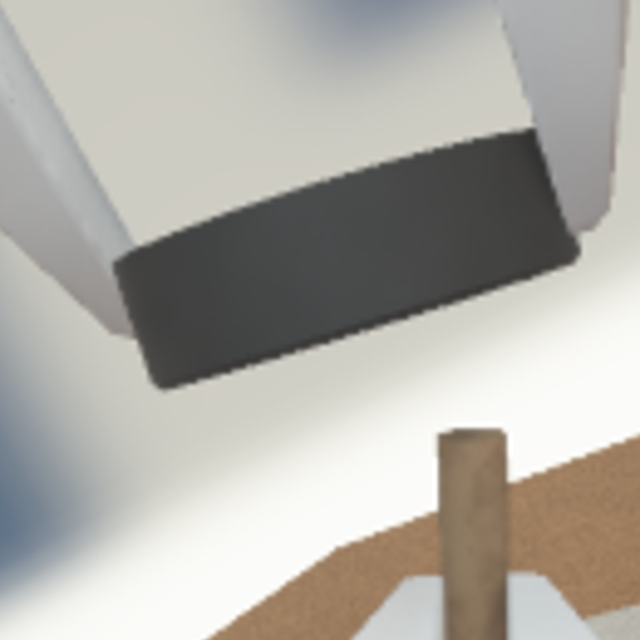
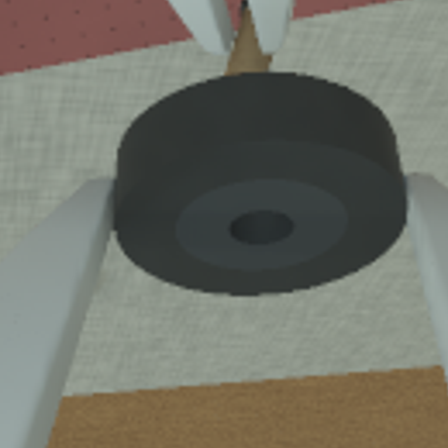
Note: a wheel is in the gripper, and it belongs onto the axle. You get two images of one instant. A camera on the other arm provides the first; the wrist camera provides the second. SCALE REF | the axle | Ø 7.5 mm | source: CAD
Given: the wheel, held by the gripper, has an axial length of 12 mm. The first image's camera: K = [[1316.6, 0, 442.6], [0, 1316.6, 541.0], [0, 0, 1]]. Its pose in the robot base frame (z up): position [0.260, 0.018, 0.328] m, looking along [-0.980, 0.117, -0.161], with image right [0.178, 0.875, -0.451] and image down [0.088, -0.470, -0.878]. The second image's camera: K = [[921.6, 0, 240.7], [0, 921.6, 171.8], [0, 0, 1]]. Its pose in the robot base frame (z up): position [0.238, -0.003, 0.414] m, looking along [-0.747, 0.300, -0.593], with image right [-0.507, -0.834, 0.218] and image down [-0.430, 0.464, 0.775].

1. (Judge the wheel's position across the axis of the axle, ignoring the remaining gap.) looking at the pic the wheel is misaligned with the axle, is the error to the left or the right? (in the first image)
to the left
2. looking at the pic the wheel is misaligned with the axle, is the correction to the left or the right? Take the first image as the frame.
to the right
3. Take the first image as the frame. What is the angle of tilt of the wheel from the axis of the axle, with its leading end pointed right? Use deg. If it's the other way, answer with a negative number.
15
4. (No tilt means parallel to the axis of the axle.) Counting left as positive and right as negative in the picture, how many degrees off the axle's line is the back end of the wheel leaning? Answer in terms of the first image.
15°
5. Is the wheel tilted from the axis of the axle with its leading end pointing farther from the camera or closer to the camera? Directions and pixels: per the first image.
closer
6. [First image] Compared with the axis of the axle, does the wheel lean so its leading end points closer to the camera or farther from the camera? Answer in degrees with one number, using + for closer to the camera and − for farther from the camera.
4
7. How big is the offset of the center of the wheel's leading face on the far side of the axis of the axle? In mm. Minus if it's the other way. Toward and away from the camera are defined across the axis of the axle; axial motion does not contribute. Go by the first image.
-6.9
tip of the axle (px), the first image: (471, 433)
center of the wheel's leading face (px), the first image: (369, 326)
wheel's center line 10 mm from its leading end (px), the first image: (337, 224)
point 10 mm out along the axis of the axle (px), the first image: (469, 337)
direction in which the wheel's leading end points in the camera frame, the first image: [0.29, 0.94, 0.19]
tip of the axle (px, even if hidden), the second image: (230, 128)
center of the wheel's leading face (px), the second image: (256, 160)
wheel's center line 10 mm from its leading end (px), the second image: (260, 215)
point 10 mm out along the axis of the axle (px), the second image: (217, 175)
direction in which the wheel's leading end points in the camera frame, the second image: [-0.05, -0.82, 0.57]
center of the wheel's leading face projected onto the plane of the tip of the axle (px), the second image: (272, 99)
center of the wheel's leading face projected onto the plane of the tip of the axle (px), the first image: (375, 450)
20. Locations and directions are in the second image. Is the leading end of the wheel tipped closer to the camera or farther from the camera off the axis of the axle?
farther
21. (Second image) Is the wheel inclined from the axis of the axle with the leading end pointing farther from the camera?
yes
